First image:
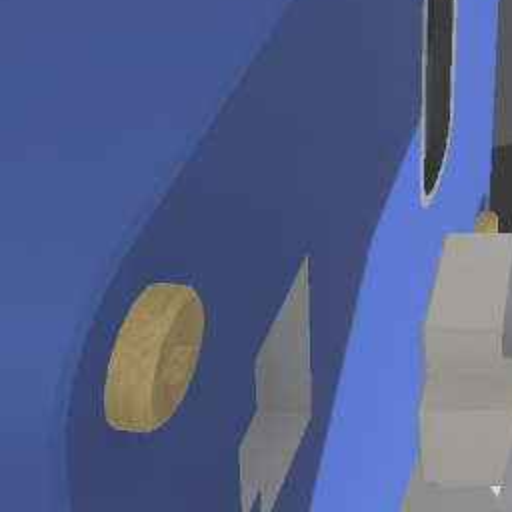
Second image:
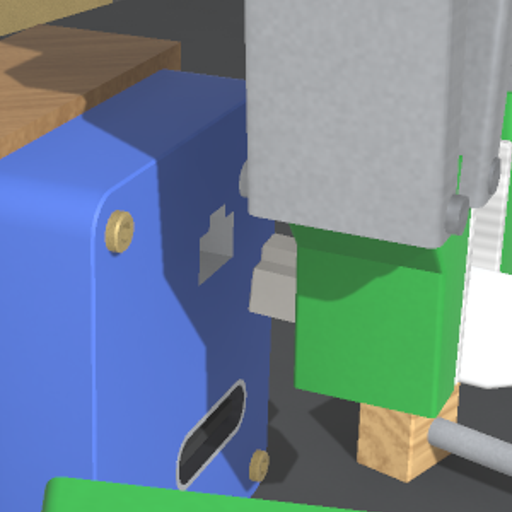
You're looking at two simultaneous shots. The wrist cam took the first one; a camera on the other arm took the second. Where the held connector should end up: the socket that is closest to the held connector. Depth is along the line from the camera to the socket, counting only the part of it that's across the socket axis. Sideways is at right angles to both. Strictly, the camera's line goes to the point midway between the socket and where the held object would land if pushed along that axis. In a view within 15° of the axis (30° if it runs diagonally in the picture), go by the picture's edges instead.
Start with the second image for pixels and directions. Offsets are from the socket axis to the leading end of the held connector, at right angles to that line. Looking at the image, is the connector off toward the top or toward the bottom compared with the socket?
It's off toward the bottom of the image.
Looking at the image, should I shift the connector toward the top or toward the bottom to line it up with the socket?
Shift it toward the top of the image.
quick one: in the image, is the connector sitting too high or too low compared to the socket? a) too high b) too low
b
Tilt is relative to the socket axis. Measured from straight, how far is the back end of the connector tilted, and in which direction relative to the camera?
5°, away from the camera
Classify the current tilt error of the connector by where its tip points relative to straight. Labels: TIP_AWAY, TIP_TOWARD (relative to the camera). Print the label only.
TIP_TOWARD
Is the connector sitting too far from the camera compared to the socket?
Yes
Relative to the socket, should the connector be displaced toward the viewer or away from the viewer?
Toward the viewer
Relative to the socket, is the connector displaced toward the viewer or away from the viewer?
Away from the viewer
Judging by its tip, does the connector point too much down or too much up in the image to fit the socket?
up
